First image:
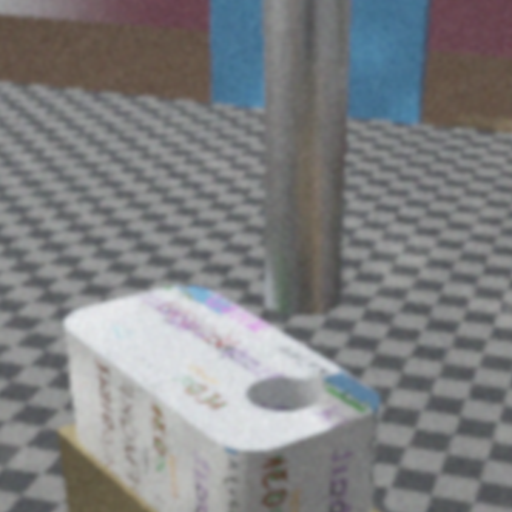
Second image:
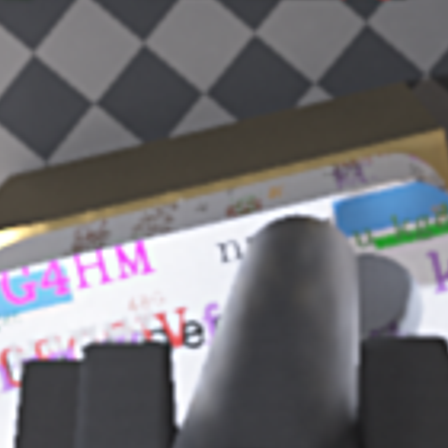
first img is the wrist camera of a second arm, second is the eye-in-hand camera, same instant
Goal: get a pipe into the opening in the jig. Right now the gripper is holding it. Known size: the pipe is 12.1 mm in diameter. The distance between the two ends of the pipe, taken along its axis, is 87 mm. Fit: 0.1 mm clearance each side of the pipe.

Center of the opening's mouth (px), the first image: (284, 393)
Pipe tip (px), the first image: (303, 301)
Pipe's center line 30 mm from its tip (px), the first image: (306, 101)
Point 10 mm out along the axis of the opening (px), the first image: (284, 335)
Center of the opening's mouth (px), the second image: (366, 309)
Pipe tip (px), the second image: (298, 272)
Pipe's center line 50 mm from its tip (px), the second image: (277, 394)
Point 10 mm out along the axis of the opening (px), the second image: (371, 330)
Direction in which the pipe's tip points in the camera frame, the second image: [0.08, -0.20, 0.98]
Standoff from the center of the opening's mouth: 11 mm
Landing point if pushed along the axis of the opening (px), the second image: (296, 251)
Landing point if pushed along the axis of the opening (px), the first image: (301, 367)
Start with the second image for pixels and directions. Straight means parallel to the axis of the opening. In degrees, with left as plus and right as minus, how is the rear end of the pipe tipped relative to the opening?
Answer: +3°
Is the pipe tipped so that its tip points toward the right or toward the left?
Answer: Its tip points toward the right.
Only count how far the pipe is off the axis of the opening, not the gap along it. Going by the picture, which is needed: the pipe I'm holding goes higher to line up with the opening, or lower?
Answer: lower
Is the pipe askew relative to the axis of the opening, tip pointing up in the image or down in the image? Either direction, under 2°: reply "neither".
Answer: neither
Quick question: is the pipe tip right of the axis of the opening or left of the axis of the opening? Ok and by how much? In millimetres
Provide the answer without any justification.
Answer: Left, 8 mm
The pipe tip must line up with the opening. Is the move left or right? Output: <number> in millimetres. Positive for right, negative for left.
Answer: 8
